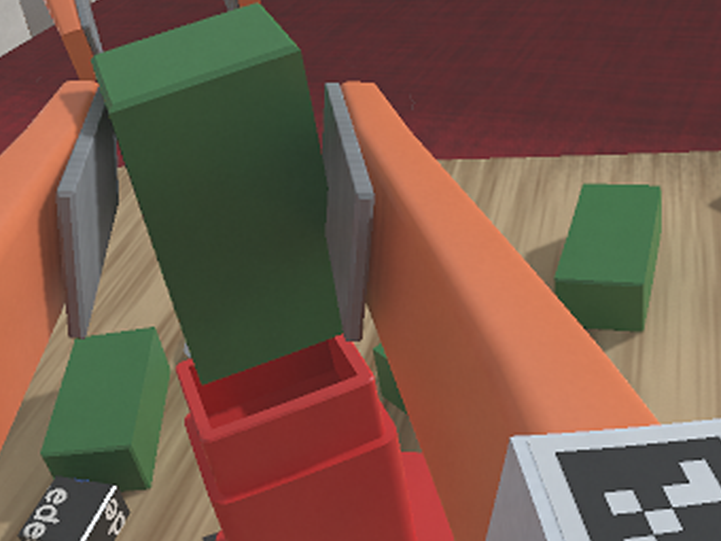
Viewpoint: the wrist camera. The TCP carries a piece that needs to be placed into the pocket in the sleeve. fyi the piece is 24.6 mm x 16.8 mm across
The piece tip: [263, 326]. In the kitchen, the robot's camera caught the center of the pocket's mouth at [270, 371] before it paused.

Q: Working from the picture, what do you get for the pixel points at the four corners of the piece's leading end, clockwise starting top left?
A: [182, 321], [315, 273], [349, 331], [206, 383]
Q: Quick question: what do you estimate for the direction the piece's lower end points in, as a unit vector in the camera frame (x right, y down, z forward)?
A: [0.22, 0.84, 0.50]
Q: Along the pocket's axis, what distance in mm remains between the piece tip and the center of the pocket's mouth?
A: 16.9 mm
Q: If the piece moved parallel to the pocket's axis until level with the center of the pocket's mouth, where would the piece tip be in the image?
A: [285, 403]
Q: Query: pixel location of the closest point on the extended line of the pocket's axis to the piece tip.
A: [248, 296]
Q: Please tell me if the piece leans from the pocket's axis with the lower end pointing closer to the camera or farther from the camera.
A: Farther
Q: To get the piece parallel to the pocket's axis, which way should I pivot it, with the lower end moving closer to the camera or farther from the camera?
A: Closer
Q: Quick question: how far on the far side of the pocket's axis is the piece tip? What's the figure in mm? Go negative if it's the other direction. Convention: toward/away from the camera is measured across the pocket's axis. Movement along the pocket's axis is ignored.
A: -9.3
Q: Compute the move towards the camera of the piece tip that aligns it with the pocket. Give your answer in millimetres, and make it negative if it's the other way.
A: -9.3
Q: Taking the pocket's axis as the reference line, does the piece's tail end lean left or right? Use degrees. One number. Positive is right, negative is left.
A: +1
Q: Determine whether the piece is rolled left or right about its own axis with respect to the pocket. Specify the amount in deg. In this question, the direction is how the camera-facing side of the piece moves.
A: 0°
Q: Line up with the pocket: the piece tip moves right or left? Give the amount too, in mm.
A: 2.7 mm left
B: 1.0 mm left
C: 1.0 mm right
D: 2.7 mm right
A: B
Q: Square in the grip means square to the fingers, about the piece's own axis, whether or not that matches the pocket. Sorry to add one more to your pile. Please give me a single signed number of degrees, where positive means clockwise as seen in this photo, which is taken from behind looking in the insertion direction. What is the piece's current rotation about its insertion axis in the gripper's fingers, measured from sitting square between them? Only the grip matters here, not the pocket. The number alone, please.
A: -16
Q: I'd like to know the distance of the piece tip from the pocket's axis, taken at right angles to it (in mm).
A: 9.4 mm
